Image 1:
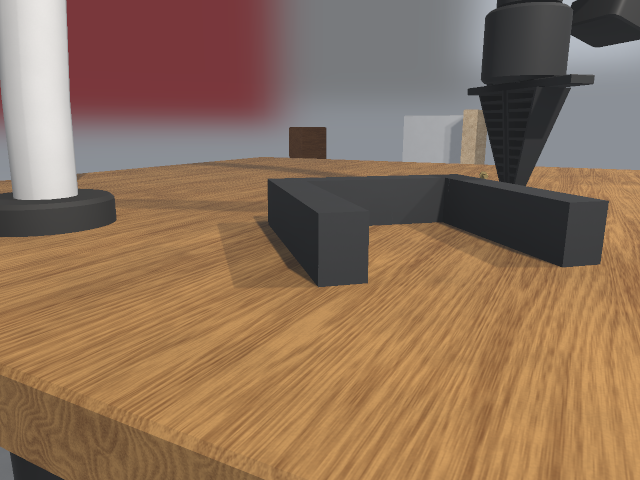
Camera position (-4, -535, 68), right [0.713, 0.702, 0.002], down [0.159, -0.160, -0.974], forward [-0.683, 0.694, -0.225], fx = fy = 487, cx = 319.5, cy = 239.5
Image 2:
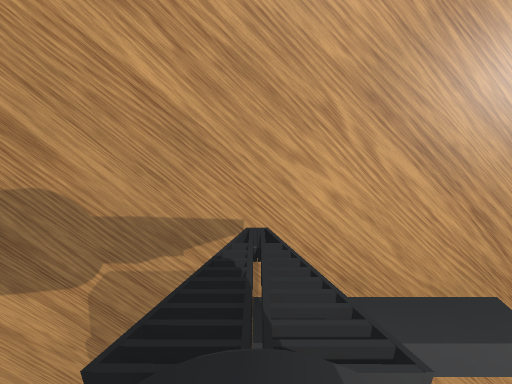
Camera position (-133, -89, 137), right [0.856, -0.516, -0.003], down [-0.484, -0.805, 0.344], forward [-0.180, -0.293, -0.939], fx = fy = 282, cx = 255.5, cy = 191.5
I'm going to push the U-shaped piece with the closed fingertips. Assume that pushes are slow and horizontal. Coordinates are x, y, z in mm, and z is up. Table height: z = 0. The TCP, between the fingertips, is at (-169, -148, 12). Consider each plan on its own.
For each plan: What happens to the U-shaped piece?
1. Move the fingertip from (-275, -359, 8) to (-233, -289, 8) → It slides, and turns clockwise by about 10° (seen from above).
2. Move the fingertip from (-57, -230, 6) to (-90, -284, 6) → It slides, and turns clockwise by about 10° (seen from above).
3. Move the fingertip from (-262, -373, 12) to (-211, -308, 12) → It slides along with almost no turn.
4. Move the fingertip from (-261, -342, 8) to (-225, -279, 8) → It slides, and turns clockwise by about 10° (seen from above).
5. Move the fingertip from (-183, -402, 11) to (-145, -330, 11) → It slides, and turns counterclockwise by about 15° (seen from above).
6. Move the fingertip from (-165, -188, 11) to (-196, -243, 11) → It slides, and turns counterclockwise by about 5° (seen from above).
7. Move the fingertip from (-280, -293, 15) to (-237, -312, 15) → It slides, and turns counterclockwise by about 15° (seen from above).
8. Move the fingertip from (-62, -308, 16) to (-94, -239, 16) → It slides, and turns counterclockwise by about 20° (seen from above).
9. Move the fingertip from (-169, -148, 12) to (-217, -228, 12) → It slides, and turns counterclockwise by about 15° (seen from above).
